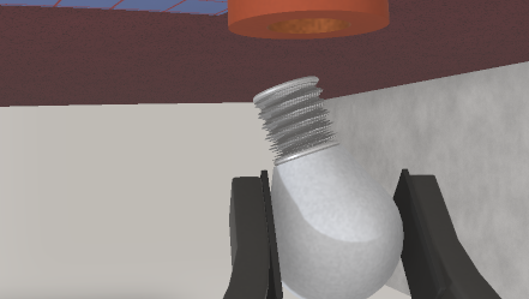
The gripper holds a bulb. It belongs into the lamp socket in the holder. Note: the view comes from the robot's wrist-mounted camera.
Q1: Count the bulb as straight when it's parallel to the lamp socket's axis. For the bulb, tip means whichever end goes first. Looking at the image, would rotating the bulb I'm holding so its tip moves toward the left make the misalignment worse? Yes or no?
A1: Yes
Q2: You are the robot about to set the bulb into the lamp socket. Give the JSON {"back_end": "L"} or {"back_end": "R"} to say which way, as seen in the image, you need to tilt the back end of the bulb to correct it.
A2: {"back_end": "L"}
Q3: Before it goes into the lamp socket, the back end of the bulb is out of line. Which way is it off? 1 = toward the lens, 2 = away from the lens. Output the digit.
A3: 1
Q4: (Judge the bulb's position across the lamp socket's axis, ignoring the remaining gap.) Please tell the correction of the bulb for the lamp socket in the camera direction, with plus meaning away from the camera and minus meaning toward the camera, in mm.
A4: -10.0 mm
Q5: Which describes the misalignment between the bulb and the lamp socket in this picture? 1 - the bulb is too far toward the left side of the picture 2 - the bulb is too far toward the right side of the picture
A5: 1
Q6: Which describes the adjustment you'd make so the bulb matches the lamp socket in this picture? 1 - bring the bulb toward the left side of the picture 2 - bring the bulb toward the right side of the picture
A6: 2
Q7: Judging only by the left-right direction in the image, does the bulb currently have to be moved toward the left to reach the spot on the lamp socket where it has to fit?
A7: No
